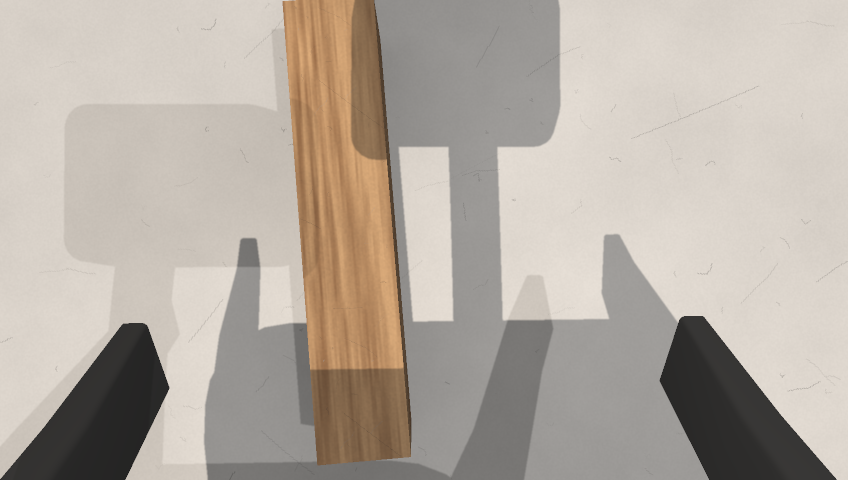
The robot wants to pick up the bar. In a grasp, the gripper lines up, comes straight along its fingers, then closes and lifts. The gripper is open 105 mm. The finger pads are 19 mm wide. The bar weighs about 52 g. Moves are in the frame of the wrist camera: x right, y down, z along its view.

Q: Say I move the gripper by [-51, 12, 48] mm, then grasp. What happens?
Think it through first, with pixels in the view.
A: Open fingertips: [61, 363] and [423, 358]
Their height above the table: 10 mm
Way in: clear.
The fingers overlap it by 30 mm from their tips.
Width at the pads: 30 mm
Once gripped, the pads press on it head-on.
Weight: about 52 g
Center of mass: [352, 229]
The pads can hold that.
Answer: It's held firmly, and lifts cleanly.

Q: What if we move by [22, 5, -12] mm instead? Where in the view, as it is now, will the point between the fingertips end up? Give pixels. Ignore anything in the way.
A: [532, 394]

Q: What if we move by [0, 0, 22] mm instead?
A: [417, 336]

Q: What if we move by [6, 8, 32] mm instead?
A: [440, 358]
